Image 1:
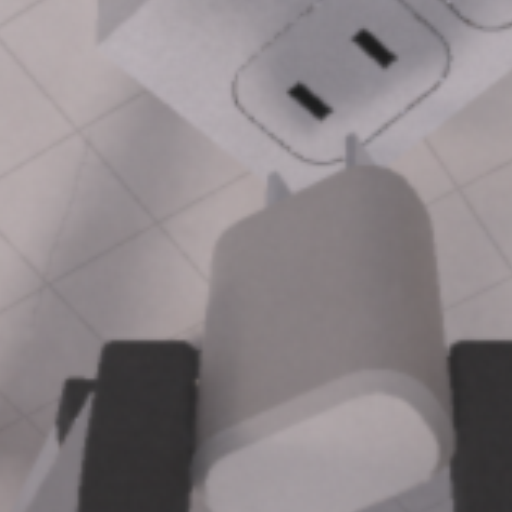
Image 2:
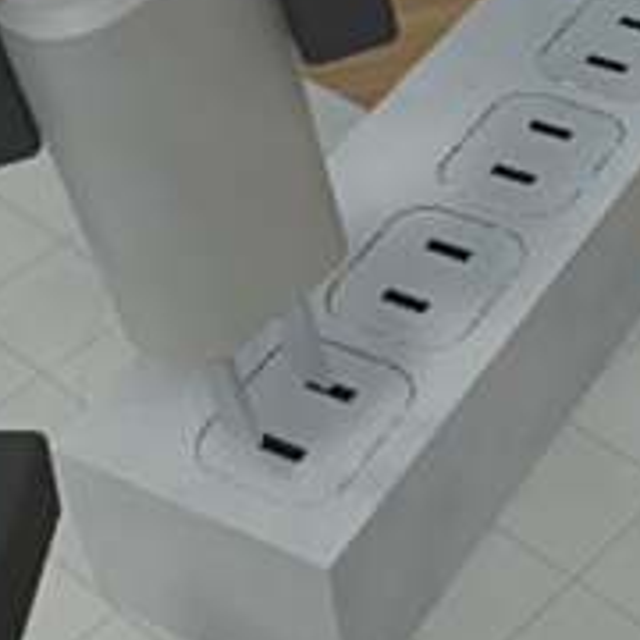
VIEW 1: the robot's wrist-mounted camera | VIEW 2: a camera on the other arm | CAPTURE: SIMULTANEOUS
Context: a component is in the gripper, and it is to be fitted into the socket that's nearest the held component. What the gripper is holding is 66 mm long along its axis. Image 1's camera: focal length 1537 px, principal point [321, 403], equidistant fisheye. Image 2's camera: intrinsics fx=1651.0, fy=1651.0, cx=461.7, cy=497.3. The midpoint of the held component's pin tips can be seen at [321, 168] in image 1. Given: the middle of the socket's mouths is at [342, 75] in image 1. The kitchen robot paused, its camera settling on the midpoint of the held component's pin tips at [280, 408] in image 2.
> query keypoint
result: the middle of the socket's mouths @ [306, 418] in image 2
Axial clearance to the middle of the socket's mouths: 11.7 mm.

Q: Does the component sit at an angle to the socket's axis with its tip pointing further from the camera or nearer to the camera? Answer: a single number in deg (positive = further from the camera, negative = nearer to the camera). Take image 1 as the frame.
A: 6
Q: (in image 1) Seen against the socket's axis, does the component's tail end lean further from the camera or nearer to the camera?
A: Nearer
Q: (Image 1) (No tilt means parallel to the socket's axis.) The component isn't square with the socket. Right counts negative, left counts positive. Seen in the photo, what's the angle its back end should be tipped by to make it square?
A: -5°
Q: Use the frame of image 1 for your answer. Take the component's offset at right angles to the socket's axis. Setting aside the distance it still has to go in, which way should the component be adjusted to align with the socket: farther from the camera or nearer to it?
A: Nearer
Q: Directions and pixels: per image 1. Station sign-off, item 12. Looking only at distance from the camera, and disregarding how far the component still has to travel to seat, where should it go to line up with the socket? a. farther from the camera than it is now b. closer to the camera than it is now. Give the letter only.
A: b
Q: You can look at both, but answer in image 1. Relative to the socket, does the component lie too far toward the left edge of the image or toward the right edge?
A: It lies too far toward the left edge.
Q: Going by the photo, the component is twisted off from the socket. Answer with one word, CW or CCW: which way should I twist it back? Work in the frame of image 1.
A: CCW
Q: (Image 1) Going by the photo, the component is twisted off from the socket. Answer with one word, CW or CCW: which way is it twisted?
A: CW
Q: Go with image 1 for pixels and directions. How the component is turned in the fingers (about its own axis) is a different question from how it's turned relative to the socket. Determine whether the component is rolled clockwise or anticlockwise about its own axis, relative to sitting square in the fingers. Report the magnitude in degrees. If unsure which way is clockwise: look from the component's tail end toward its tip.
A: Anticlockwise, 30 degrees
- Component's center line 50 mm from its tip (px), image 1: [321, 381]
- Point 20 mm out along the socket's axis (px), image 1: [359, 151]
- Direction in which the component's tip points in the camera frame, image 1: [0.00, -0.62, 0.78]
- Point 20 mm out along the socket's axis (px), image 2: [288, 312]
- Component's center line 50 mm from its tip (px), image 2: [165, 77]
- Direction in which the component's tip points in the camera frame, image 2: [0.17, 0.68, 0.71]
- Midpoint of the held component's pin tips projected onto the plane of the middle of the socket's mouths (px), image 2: [291, 468]
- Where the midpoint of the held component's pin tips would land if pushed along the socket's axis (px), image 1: [313, 124]
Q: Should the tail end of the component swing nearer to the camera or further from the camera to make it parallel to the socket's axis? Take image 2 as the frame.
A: Nearer
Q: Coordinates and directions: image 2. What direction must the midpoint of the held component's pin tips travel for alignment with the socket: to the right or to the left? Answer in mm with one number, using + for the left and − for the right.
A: -3
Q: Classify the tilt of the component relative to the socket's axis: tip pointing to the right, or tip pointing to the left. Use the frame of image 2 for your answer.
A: Right
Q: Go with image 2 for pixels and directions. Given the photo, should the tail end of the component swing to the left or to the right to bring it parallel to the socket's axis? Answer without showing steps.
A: Right
